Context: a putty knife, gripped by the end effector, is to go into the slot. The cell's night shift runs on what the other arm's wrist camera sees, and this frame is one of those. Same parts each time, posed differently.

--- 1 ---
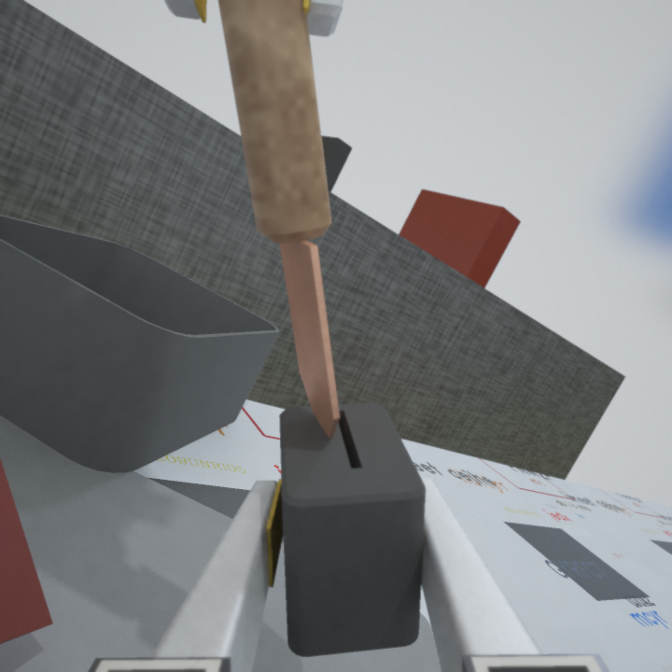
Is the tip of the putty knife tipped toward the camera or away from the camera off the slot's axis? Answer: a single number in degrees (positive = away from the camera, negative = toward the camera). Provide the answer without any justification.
4

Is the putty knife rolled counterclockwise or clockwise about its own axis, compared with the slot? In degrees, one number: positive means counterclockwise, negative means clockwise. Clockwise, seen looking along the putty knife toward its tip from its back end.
12

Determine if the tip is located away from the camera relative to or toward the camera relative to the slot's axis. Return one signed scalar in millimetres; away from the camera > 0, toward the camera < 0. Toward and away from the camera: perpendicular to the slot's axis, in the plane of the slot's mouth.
5

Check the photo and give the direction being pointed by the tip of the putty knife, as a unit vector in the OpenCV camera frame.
[0.12, 0.93, 0.35]

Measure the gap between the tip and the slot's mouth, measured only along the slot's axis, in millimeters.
0 mm

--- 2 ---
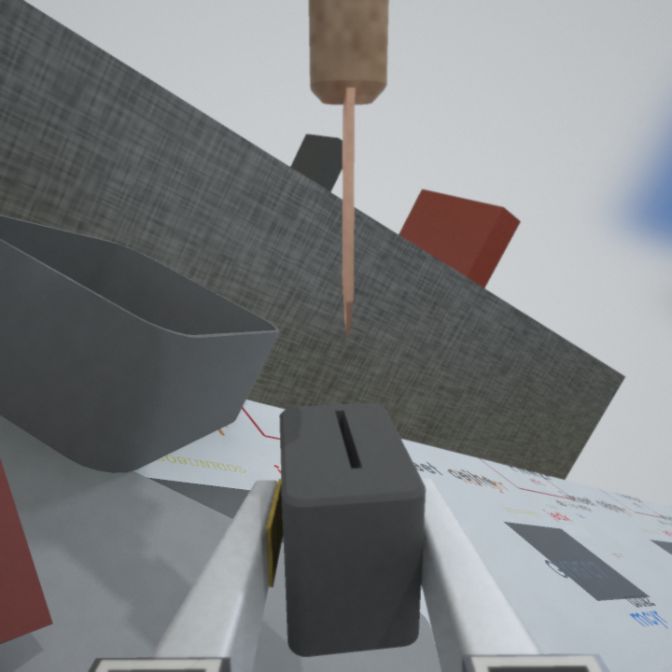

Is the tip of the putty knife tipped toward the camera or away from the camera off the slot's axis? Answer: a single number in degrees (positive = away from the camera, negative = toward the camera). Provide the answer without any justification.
0

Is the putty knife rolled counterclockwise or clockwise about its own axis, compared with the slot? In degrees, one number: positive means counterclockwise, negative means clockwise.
-6

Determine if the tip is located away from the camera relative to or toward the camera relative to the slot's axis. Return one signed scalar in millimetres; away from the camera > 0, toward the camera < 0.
0

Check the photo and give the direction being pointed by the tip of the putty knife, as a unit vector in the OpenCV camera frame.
[0.00, 0.96, 0.28]

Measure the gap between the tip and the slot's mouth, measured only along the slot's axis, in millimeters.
24 mm

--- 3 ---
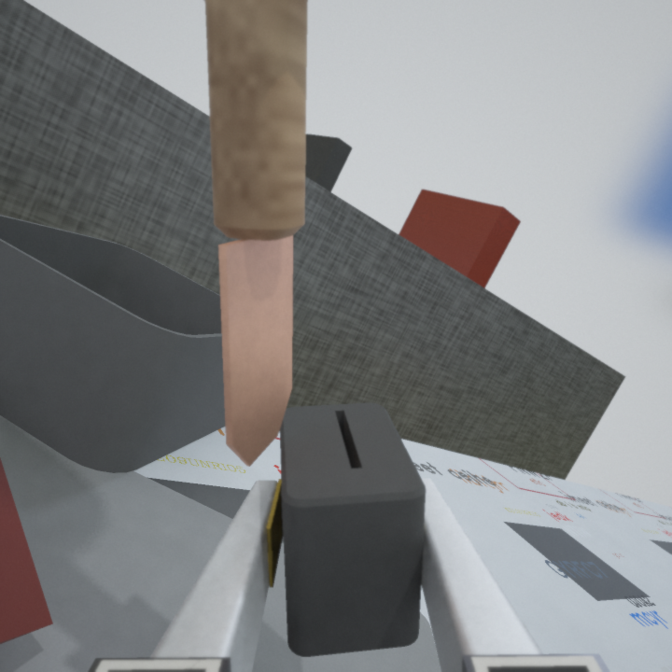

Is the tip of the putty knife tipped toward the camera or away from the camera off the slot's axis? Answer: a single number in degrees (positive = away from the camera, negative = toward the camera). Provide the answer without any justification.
2

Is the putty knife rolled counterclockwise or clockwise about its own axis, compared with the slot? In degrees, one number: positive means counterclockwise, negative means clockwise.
-25

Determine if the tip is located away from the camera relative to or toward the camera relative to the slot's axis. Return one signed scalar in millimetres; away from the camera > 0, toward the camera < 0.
-7

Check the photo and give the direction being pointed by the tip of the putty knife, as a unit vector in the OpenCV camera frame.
[-0.03, 0.95, 0.31]

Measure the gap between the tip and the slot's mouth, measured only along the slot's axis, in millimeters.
1 mm

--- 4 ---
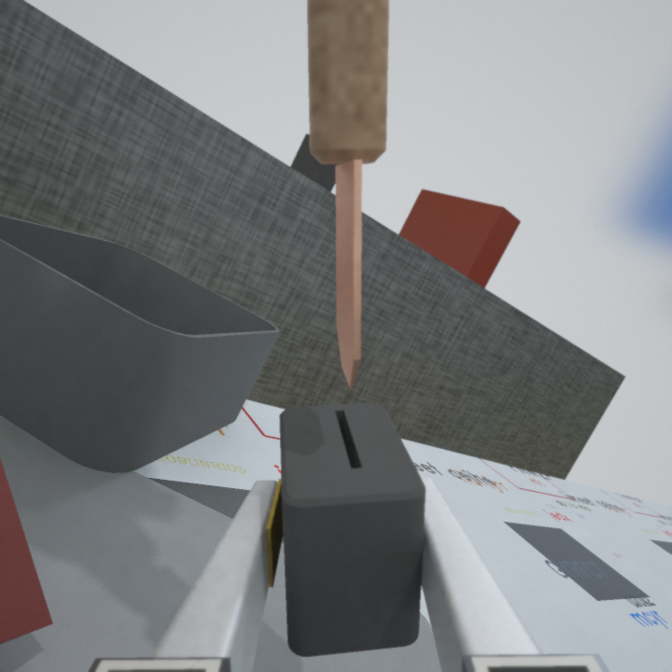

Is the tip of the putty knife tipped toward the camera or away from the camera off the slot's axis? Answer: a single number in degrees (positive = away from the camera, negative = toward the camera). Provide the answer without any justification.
0

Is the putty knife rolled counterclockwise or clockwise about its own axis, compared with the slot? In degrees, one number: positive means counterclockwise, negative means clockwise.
0

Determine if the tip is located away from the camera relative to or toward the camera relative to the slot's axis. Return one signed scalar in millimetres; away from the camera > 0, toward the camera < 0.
0

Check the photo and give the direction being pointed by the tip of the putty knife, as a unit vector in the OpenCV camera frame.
[0.01, 0.96, 0.28]

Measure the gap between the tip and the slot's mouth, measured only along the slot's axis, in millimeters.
13 mm
